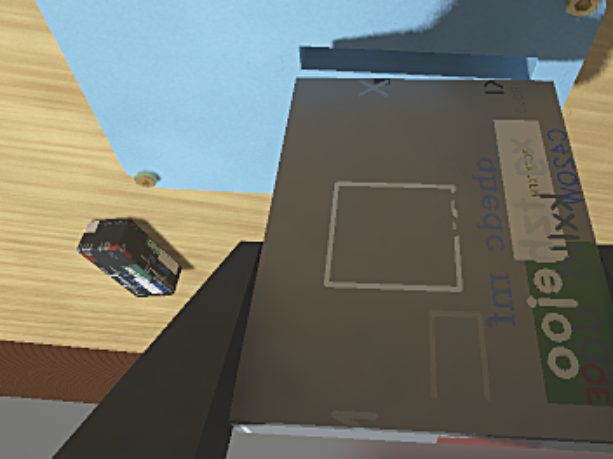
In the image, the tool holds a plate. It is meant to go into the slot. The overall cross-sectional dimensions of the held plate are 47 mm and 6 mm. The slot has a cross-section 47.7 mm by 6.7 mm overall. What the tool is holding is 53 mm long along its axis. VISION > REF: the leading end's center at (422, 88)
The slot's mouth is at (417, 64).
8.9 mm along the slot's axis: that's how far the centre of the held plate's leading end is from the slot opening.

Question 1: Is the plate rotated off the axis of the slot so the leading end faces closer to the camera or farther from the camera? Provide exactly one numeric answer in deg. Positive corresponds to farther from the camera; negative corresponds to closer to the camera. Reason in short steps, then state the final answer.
If it were straight, the plate would be seen about 49° from end-on
It's seen about 50° from end-on
Its tail end leans 50 - 49 = 1° farther from the camera, so its leading end points closer to the camera
=> -1

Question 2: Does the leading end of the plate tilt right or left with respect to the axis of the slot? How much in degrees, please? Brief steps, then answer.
Leading end at (422, 88)
50 mm back along its center line: (431, 407)
If it were straight, that would be at (438, 405)
The difference has a component of 6.9 px left
At about 8.44 px/mm, that's 6.9 / 8.44 = 0.8 mm
Its tail end leans asin(0.8 / 50) = 1° that way, so its leading end points right
=> right, 1°

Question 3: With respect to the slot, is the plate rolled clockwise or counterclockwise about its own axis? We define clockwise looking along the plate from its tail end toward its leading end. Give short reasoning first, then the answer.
Across its leading end, its midline runs from (298, 87) to (549, 90)
Matched to the slot, that would run from (297, 81) to (547, 96)
So it's rolled about 4° counterclockwise
=> counterclockwise

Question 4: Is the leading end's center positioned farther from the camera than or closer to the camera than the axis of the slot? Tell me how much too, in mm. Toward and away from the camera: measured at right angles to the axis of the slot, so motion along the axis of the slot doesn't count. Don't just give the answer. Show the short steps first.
Leading end at (422, 88), slot at (417, 64)
Gap along the axis ≈ 8.9 mm
Pushed straight in, it lands at (420, 55)
Its miss has a component of 8.9 px closer to the camera
Scale that way ≈ 3.47 px/mm
Offset = 8.9 / 3.47 = 2.6 mm
=> closer, 2.6 mm

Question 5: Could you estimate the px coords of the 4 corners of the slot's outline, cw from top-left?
(299, 46), (539, 58), (530, 81), (301, 69)

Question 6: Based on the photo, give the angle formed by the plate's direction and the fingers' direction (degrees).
19°
